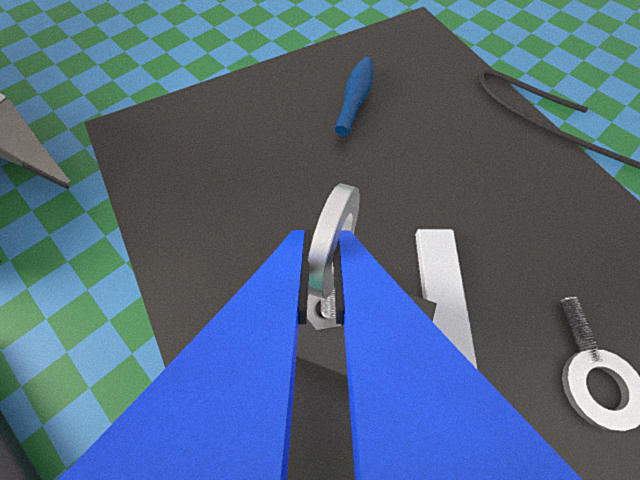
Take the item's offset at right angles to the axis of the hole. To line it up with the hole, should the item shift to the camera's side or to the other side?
the other side

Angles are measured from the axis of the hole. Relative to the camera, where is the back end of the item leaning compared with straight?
Away from the camera

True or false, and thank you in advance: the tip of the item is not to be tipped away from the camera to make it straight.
False

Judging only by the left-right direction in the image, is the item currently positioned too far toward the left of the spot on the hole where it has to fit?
No

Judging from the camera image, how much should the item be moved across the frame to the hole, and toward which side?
2.6 mm toward the left

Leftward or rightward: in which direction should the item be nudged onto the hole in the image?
Leftward
